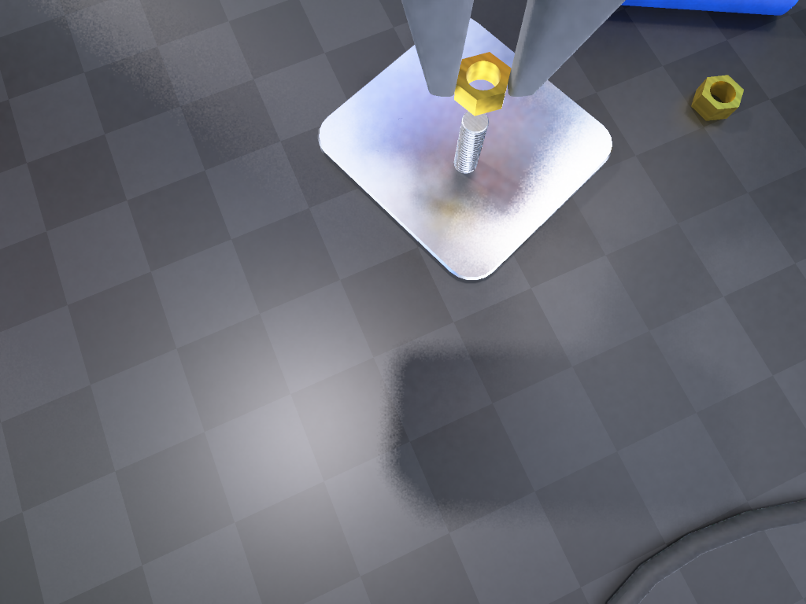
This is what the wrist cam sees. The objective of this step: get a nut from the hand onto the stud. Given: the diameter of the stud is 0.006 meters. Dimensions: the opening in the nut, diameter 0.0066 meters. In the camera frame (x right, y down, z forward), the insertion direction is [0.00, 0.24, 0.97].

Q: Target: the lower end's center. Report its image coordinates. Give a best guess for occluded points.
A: (480, 93)

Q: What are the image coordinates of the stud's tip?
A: (475, 120)

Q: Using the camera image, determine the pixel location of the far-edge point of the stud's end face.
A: (478, 109)

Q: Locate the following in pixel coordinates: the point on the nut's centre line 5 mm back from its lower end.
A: (483, 75)

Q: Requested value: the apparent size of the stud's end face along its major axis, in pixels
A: 27

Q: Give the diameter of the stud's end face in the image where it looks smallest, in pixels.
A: 23

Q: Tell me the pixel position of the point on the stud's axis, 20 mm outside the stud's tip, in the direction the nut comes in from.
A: (492, 51)

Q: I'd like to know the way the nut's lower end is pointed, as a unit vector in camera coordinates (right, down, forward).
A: [0.05, 0.26, 0.97]

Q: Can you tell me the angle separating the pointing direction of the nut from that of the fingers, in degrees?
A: 2.9

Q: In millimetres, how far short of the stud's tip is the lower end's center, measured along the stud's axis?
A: 7.3 mm

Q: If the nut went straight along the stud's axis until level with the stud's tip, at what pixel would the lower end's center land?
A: (475, 115)

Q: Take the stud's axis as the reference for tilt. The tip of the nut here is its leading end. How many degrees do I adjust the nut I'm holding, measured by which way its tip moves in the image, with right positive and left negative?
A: -2.9°

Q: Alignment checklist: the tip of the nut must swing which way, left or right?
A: left

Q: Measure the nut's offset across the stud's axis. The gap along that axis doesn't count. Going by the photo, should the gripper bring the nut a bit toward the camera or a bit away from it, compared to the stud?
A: A bit toward the camera, 1.1 mm.

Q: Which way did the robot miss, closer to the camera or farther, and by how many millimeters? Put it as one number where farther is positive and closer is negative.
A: +1.1 mm

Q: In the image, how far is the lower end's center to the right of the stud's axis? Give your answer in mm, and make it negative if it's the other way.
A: -0.3

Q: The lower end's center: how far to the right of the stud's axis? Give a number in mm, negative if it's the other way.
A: -0.3
